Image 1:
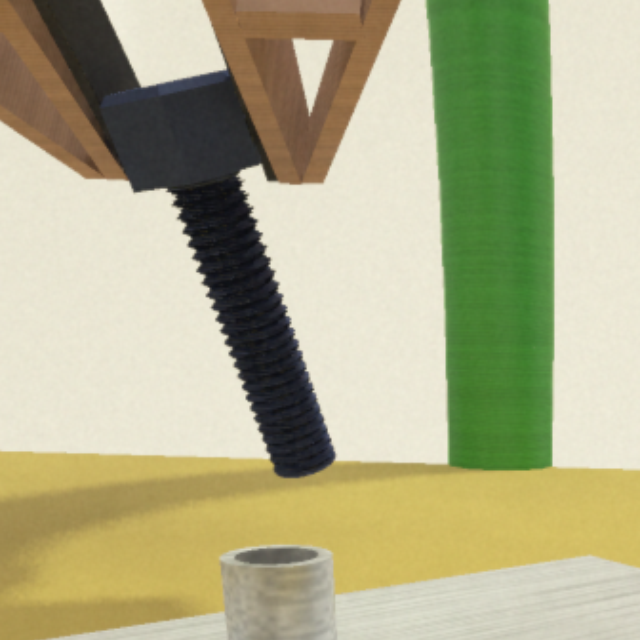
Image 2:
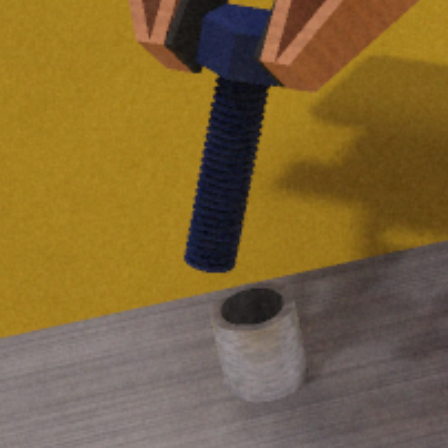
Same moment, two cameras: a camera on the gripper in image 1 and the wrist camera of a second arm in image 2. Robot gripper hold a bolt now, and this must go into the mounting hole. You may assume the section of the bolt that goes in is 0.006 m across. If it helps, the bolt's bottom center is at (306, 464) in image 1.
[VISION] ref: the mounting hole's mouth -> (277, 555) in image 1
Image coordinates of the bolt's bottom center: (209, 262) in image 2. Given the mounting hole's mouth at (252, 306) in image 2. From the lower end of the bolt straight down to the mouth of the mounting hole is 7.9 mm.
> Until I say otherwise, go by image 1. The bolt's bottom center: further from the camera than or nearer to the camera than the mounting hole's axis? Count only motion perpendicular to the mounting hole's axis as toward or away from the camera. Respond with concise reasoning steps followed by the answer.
Image 1: bottom at (306, 464), mounting hole at (277, 555)
Image 2: bottom at (209, 262), mounting hole at (252, 306)
Let g be the gap along the axis, d the offset away from image 1's camera, and s the offset to the right in image 1
s ≈ 3.1 mm
In image 1 it looks 8.2 mm out along the axis: 0.98 g + 0.2 d = 8.2
In image 2 it looks 5.9 mm out along the axis: 0.82 g - 0.54 d + 0.21 s = 5.9
Solving: g = 7.9 mm, d = 2.3 mm
Answer: further

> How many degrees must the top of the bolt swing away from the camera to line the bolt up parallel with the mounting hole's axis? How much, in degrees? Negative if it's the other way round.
15

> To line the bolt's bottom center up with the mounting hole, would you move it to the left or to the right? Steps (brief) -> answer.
Bottom at (306, 464), mounting hole at (277, 555)
Gap along the axis ≈ 7.9 mm
Pushed straight in, it lands at (311, 549)
Its miss has a component of 34.6 px to the right
Scale that way ≈ 11.14 px/mm
Offset = 34.6 / 11.14 = 3.1 mm
Answer: left

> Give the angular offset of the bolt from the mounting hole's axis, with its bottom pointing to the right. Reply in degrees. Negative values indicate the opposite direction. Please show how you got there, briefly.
Bottom at (306, 464)
20 mm back along its center line: (222, 231)
If it were straight, that would be at (291, 224)
The difference has a component of 69.0 px to the left
At about 12.86 px/mm, that's 69.0 / 12.86 = 5.4 mm
Its top leans asin(5.4 / 20) = 16° that way, so its bottom points to the right
Answer: 16

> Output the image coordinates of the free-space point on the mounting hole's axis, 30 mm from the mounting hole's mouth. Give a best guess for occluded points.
(249, 189)

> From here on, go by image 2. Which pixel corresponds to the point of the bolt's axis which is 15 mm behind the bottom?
(231, 143)

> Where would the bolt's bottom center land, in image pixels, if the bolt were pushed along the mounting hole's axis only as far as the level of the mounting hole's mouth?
(221, 317)
